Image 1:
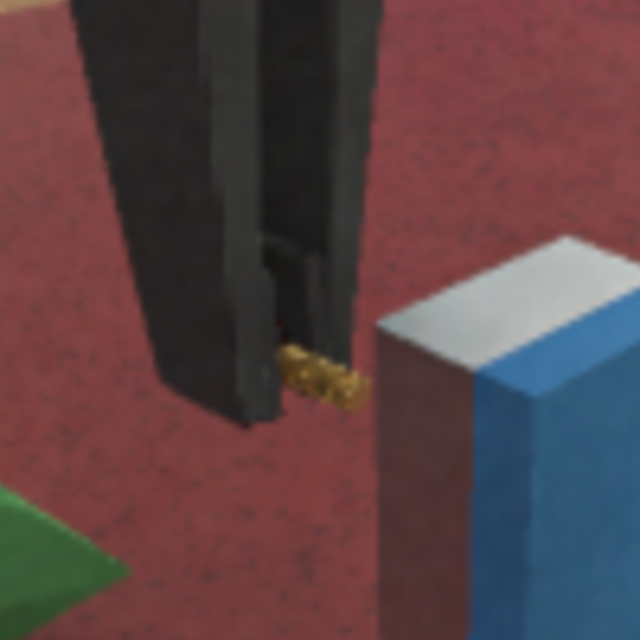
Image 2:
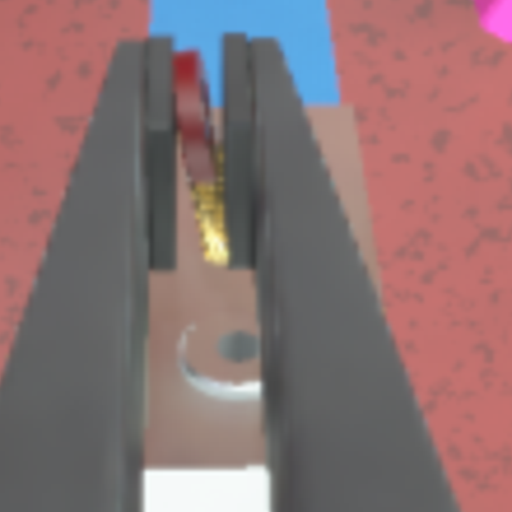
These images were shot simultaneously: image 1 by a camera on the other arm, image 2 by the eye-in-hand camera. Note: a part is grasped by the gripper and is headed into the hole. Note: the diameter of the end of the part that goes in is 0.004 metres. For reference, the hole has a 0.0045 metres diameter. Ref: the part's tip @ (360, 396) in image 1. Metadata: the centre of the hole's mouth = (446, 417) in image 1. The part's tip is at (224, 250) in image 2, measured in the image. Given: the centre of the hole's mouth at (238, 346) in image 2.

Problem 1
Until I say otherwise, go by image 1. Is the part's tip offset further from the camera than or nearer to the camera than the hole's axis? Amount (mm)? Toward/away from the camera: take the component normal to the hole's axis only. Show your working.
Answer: Image 1: tip at (360, 396), hole at (446, 417)
Image 2: tip at (224, 250), hole at (238, 346)
Let g be the gap along the axis, d the offset away from image 1's camera, and s the offset downward in image 1
s ≈ 2.0 mm
In image 1 it looks 8.9 mm out along the axis: 0.81 g - 0.59 d = 8.9
In image 2 it looks 9.1 mm out along the axis: 0.75 g + 0.44 d + 0.5 s = 9.1
Solving: g = 10.9 mm, d = -0.1 mm
Answer: 0.1 mm nearer
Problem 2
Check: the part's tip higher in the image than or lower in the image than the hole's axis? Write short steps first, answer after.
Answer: Tip at (360, 396), hole at (446, 417)
Gap along the axis ≈ 11.0 mm
Pushed straight in, it lands at (437, 436)
Its miss has a component of 20.6 px toward the bottom of the picture
Scale that way ≈ 10.2 px/mm
Offset = 20.6 / 10.2 = 2.0 mm
Answer: Lower
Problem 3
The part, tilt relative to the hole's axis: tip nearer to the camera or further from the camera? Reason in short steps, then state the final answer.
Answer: Tip at (360, 396)
10 mm back along its center line: (285, 363)
If it were straight, that would be at (295, 363)
The difference has a component of 9.9 px nearer to the camera
At about 6.32 px/mm, that's 9.9 / 6.32 = 1.6 mm
Its back end leans asin(1.6 / 10) = 9° that way, so its tip points further from the camera
Answer: Further
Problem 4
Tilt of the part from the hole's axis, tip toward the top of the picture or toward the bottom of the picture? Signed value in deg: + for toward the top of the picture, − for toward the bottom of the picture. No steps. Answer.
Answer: 3
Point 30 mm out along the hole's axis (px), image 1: (250, 318)
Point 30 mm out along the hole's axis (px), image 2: (238, 93)
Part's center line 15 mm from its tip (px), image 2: (198, 129)
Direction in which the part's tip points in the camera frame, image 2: [0.16, 0.81, 0.56]
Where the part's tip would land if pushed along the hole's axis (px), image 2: (224, 336)
